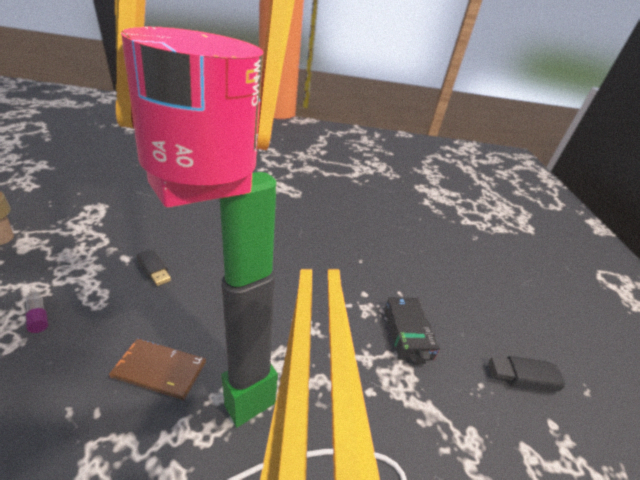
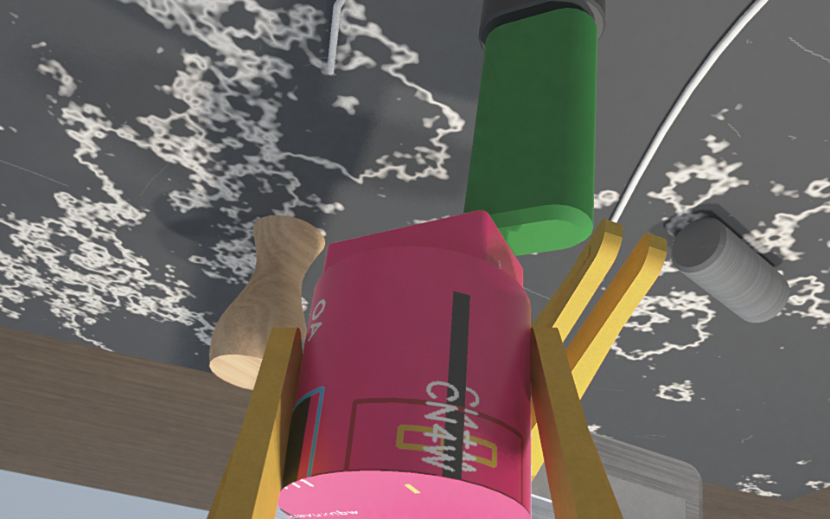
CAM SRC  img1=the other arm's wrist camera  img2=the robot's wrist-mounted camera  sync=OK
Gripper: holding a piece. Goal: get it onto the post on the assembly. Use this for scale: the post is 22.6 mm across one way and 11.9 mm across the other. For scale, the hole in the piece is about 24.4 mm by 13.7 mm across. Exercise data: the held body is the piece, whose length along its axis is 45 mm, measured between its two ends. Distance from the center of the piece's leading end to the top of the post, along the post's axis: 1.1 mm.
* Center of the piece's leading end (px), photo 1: [200, 186]
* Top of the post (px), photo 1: [248, 180]
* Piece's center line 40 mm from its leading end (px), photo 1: [197, 61]
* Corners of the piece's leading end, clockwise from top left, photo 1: [146, 180], [229, 169], [252, 192], [165, 208]
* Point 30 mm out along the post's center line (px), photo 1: [247, 98]
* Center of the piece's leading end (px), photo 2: [425, 257]
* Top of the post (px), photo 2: [524, 239]
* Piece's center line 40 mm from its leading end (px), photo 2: [406, 481]
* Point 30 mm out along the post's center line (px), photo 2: [511, 408]
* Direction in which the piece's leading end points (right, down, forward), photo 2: [0.08, -0.82, 0.56]
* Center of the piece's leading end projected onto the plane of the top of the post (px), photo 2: [426, 252]
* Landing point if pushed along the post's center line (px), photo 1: [201, 189]
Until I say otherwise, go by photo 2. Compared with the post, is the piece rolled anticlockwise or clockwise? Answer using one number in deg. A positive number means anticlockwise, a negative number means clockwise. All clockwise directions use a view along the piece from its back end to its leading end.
-0.3
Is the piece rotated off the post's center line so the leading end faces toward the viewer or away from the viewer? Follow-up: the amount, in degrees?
Away, 1.8°
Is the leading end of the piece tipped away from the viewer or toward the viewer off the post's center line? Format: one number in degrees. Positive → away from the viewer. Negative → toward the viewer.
1.8
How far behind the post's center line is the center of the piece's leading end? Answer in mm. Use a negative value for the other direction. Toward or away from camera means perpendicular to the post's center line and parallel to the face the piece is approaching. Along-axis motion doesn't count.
7.3
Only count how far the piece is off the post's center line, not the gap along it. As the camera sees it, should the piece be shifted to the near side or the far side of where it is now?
the near side
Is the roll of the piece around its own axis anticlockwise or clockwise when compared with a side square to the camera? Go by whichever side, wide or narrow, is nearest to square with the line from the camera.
Anticlockwise
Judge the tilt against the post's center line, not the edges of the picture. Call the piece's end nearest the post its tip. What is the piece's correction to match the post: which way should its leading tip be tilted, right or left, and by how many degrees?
Right, 3.3 degrees
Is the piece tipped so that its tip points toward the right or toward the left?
Its tip points toward the left.
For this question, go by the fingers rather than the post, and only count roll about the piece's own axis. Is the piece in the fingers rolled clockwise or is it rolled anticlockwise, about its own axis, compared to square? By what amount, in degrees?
Anticlockwise, 25.6°
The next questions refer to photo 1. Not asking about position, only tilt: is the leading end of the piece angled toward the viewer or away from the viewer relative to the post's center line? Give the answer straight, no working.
Toward
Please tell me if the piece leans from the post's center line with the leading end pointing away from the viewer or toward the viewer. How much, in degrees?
Toward, 1.6°
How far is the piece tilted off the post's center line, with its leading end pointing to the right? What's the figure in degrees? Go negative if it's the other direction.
-3.4
